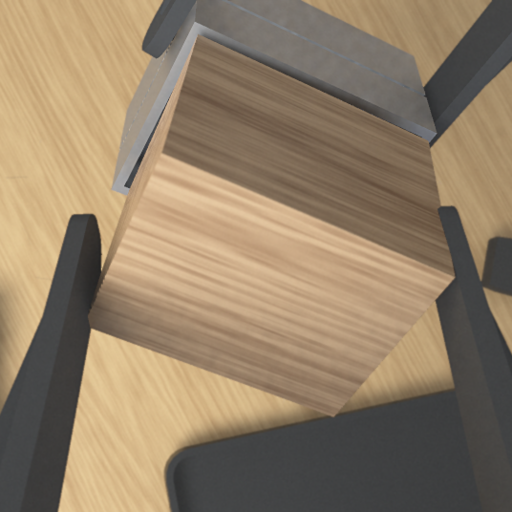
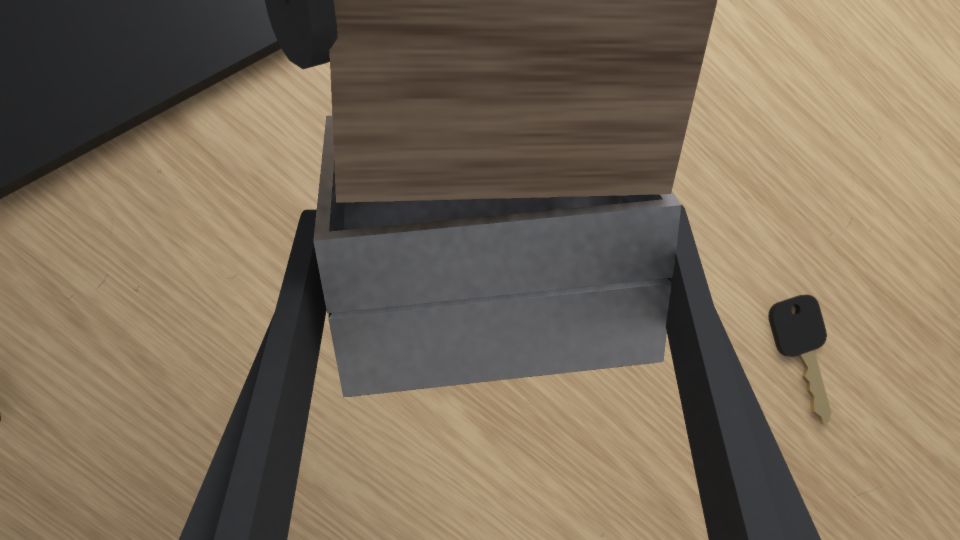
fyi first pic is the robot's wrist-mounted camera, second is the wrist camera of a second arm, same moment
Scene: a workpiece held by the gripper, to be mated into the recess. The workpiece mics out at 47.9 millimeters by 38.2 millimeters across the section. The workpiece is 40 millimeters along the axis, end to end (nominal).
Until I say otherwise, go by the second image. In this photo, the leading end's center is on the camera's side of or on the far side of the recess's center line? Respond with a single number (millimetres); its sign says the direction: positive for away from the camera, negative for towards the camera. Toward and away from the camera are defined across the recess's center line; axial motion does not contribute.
-2.3
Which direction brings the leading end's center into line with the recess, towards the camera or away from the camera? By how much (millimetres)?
Away, 2.3 mm
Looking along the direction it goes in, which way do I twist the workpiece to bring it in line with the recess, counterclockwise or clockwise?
Twist it 3° clockwise.
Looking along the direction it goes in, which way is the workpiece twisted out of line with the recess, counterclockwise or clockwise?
It's twisted 3° counterclockwise out of line.
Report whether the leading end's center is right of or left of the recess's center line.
Right
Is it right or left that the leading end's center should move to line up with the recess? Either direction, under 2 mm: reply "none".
none
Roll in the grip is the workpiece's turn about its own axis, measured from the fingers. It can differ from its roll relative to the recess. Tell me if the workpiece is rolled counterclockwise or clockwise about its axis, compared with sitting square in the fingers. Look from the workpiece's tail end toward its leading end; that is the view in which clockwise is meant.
Clockwise
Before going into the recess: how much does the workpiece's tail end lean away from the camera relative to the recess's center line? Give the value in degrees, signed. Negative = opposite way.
-2
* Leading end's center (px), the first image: (272, 166)
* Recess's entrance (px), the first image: (268, 162)
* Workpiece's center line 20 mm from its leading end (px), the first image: (266, 227)
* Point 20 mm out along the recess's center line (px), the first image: (271, 227)
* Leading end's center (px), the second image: (486, 135)
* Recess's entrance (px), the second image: (482, 155)
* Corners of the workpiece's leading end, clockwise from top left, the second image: (332, 86), (598, 86), (670, 194), (336, 203)
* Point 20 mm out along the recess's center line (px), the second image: (477, 35)
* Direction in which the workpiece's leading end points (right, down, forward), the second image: [-0.07, 0.80, 0.59]
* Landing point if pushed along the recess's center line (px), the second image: (488, 161)
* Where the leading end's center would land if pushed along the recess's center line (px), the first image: (271, 152)
